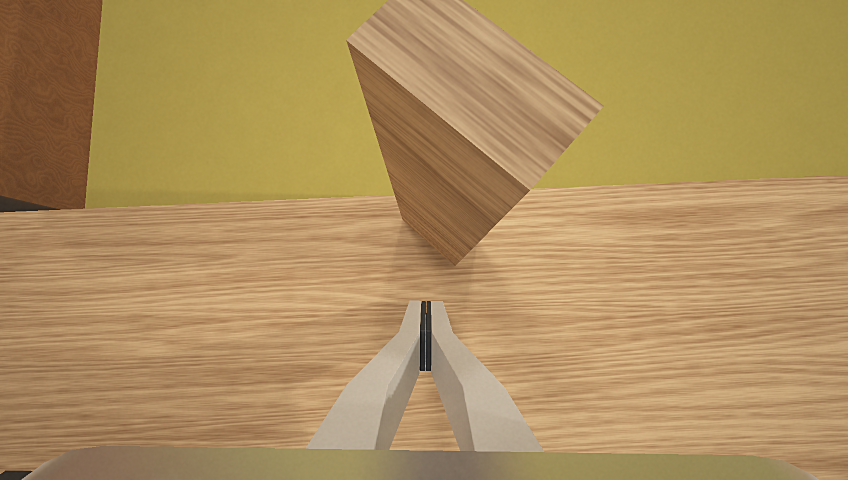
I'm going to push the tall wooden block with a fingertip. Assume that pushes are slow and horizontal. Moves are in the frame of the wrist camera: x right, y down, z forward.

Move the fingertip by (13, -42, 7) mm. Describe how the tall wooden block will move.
It slides, and turns counterclockwise by about 40° (seen from above).
